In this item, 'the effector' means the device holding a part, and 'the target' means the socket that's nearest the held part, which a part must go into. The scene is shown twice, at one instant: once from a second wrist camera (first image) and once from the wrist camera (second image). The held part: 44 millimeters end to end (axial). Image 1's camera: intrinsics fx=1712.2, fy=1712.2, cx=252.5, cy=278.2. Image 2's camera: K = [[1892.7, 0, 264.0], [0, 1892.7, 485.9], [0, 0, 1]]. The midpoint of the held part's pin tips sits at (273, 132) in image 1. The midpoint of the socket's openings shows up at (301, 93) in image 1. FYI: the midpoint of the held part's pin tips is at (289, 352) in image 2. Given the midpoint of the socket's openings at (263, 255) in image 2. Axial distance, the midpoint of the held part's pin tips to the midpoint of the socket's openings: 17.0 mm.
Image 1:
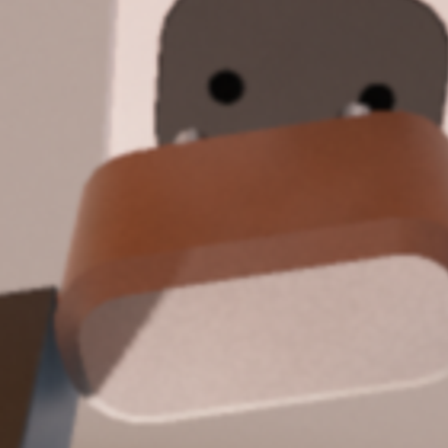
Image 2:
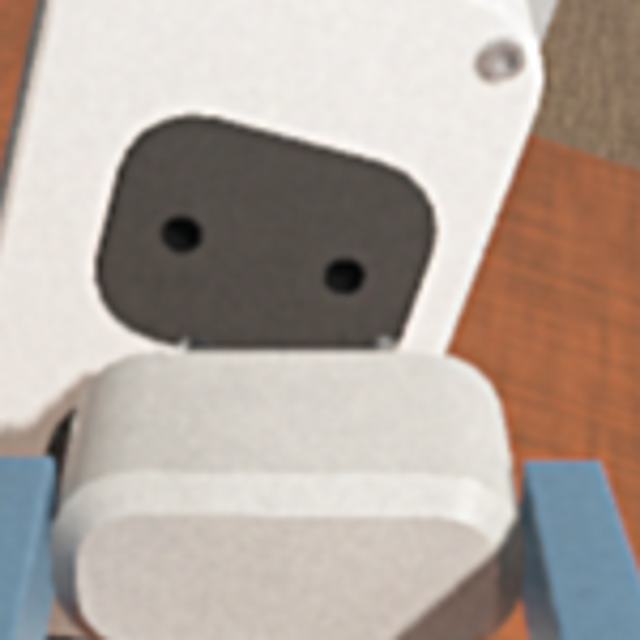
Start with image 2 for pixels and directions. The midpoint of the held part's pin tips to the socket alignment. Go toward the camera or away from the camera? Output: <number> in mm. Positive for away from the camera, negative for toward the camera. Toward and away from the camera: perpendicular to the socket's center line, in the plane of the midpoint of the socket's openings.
-2.6

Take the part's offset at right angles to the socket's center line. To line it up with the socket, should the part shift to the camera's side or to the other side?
the camera's side

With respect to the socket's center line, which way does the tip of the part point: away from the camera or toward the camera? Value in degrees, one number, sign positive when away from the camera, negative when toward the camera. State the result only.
3

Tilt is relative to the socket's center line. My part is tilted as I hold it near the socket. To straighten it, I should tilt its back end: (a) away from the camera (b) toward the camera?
a

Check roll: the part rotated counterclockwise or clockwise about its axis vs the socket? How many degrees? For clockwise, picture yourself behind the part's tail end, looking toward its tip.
counterclockwise, 15°

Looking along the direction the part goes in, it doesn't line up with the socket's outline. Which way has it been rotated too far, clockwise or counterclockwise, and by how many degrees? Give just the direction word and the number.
counterclockwise 15
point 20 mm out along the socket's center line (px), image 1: (304, 160)
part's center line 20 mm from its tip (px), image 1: (272, 216)
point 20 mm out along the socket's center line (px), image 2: (258, 342)
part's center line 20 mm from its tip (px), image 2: (288, 446)
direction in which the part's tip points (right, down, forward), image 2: [0.02, -0.52, 0.86]
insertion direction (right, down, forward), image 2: [0.03, -0.55, 0.83]
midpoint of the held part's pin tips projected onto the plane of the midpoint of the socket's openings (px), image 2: (291, 277)
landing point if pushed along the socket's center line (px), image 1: (273, 77)

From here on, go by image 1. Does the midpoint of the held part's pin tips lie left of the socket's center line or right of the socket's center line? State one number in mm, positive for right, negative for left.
-3.5
